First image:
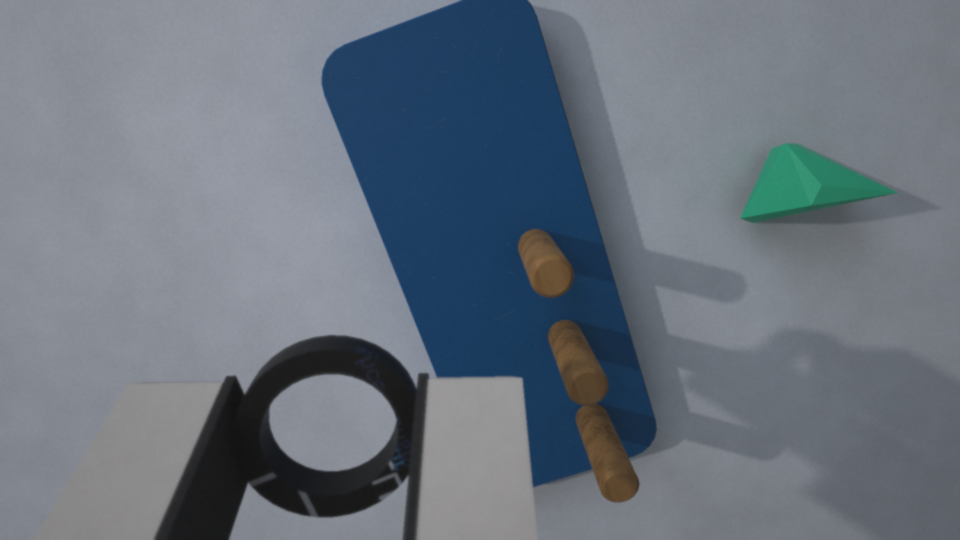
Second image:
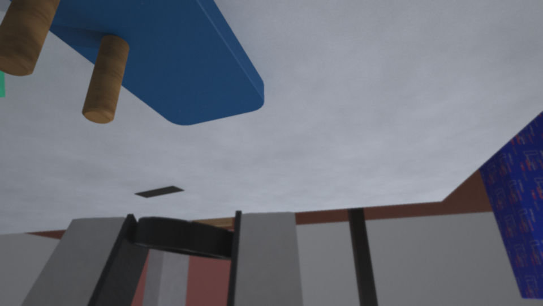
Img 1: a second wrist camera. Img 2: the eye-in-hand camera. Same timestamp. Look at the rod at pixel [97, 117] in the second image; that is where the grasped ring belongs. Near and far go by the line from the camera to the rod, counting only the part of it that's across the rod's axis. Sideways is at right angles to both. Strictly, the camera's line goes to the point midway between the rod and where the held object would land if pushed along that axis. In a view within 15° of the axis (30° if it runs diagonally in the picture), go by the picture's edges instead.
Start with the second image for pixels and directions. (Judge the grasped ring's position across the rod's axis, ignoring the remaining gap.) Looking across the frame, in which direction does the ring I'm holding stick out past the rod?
To the right.
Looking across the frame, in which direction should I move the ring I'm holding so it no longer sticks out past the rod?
To the left.
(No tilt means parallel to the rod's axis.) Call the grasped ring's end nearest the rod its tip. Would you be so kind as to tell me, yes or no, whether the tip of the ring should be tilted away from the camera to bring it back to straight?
Yes
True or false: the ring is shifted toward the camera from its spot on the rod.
True
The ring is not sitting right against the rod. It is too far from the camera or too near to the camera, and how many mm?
Too near to the camera, by 27.3 mm.
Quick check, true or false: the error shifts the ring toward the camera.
True
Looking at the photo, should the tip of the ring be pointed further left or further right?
It should be pointed further left.
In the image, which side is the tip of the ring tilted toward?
Right
